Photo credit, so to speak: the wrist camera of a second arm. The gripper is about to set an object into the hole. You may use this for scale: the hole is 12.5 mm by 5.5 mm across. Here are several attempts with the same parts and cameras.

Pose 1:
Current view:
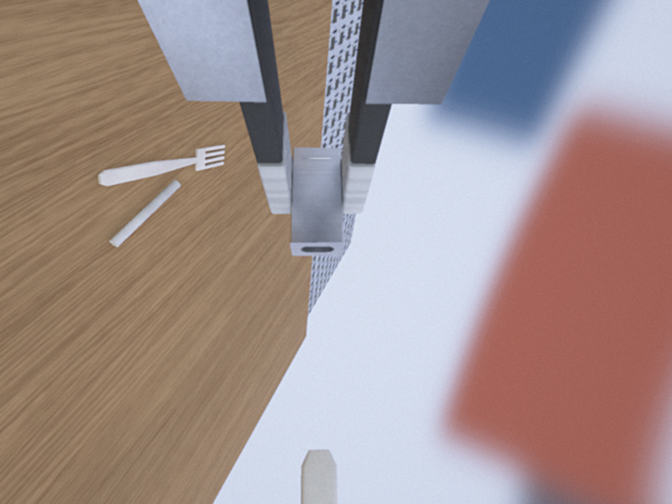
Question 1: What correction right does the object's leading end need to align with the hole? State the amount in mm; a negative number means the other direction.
0.0
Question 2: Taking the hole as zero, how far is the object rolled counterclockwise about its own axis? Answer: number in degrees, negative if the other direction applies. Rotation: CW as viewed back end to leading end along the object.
0
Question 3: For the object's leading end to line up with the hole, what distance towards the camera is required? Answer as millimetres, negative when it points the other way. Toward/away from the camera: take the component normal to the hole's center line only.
0.0
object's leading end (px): (318,450)
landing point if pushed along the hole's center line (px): (317,249)

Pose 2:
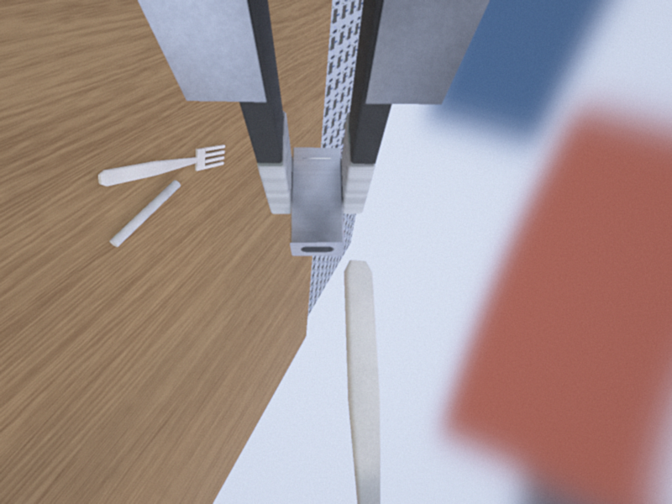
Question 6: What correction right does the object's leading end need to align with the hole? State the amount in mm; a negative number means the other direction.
-14.3
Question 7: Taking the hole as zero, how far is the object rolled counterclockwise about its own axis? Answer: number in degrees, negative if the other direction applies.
-19
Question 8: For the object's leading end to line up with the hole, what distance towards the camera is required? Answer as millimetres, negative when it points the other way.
-5.1
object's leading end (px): (357,261)
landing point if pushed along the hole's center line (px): (356,242)

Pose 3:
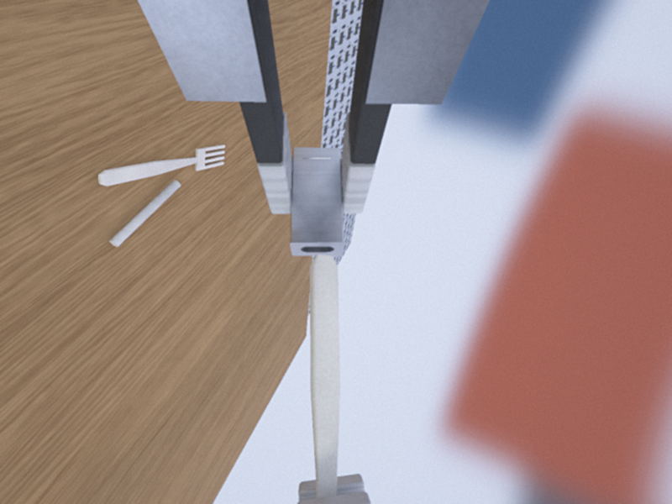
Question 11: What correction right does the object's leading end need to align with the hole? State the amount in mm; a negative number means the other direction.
-2.4
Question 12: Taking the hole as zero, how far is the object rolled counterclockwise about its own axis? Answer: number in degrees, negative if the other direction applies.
-21
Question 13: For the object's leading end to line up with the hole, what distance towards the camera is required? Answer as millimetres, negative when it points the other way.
-1.5
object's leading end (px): (324,255)
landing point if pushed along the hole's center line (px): (323,247)

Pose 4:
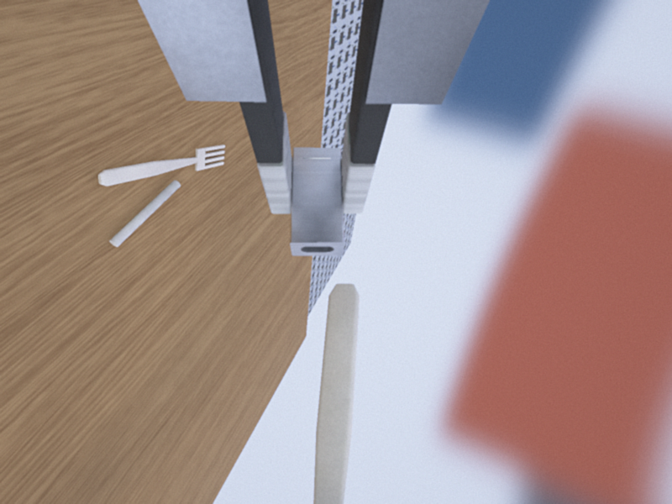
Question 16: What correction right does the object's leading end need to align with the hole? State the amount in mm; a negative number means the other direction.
-9.4
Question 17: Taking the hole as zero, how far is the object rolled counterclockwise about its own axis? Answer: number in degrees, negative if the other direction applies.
18
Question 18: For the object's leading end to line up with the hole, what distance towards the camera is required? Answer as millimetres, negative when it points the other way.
-6.1
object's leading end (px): (345,284)
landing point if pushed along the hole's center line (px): (343,242)

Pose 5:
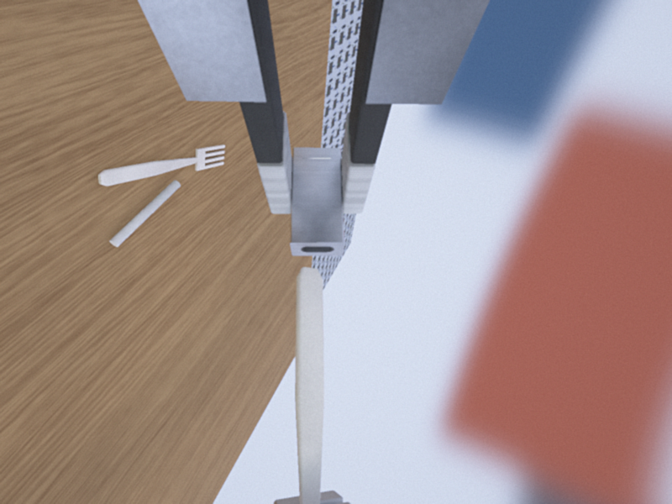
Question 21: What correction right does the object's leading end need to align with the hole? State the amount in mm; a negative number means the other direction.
2.9
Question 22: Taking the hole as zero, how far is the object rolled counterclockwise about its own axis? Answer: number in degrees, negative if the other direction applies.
-27
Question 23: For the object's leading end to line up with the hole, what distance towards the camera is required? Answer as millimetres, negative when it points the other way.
4.4
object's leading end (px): (309,268)
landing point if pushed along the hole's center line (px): (309,253)

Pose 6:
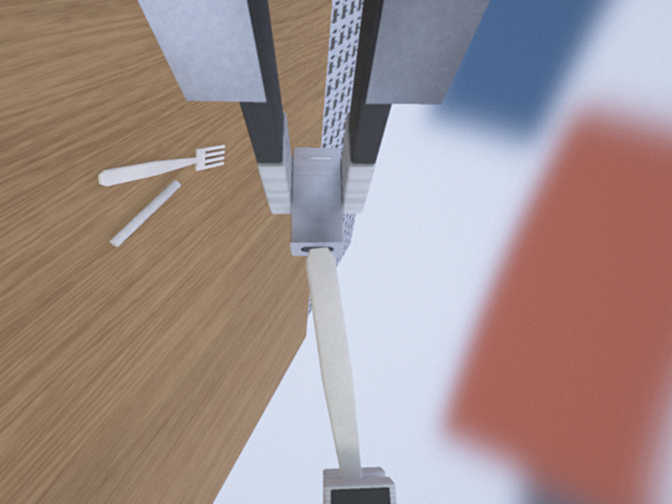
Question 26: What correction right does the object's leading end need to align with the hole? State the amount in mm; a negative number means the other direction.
-0.4
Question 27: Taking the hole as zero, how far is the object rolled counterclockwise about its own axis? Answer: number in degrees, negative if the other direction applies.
0
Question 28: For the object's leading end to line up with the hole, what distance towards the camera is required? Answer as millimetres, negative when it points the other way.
-4.3
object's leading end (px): (318,248)
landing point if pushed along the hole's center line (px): (318,244)

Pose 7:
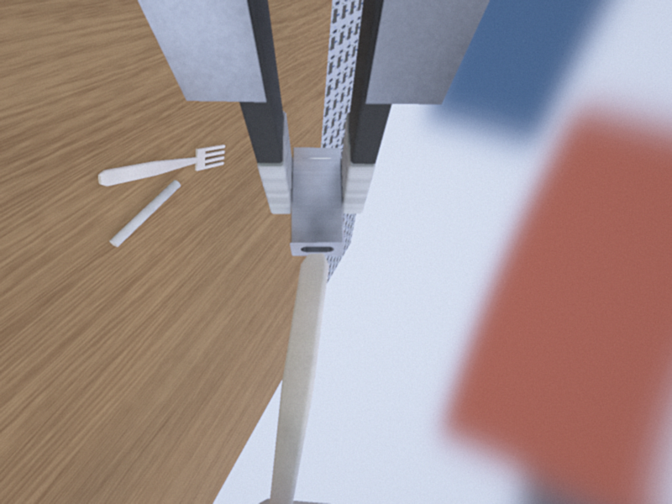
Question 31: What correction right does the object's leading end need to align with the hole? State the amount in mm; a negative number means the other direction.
0.5
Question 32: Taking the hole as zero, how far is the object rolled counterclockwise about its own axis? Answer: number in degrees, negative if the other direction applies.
21
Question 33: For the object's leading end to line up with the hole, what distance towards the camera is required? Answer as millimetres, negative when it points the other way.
-2.7
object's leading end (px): (316,254)
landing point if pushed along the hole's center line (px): (316,246)

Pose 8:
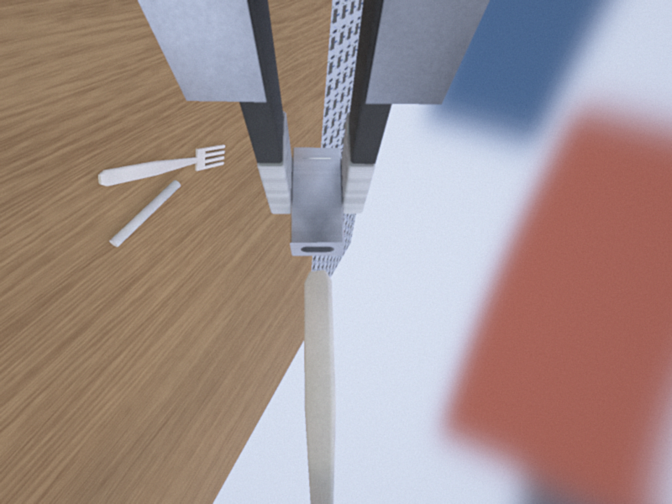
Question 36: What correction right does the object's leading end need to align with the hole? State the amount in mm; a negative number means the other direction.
0.0
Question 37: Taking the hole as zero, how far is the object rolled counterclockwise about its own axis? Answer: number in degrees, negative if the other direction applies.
22
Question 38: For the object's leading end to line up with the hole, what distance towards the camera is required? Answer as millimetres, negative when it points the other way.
0.0
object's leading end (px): (317,271)
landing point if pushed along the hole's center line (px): (317,249)
